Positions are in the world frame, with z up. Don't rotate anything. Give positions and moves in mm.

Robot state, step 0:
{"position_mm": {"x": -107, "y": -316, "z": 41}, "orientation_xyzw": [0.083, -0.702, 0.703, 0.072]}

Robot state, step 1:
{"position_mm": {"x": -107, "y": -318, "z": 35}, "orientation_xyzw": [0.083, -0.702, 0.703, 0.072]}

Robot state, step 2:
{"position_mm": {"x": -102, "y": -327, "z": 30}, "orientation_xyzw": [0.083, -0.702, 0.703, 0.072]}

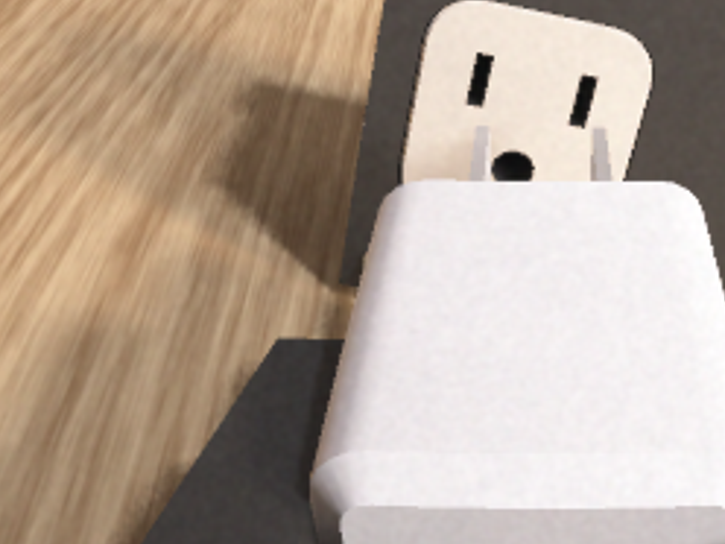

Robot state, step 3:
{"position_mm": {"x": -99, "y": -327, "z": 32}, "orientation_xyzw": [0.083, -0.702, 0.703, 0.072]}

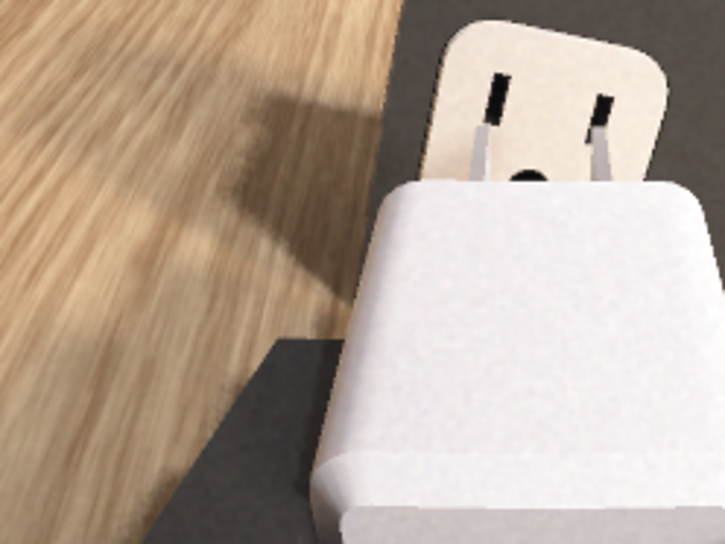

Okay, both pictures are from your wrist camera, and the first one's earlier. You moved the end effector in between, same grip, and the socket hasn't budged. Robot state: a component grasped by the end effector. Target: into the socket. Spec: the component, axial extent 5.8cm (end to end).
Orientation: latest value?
[0.083, -0.702, 0.703, 0.072]
